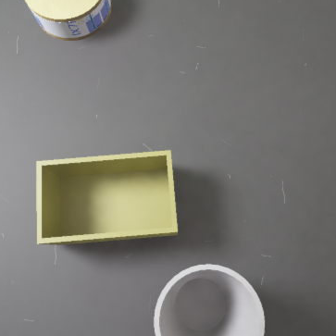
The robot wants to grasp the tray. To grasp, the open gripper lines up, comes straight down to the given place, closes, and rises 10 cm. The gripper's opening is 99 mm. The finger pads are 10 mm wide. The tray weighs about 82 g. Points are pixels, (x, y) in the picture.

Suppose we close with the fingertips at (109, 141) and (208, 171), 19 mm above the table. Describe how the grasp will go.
It slips out as the fingers close.
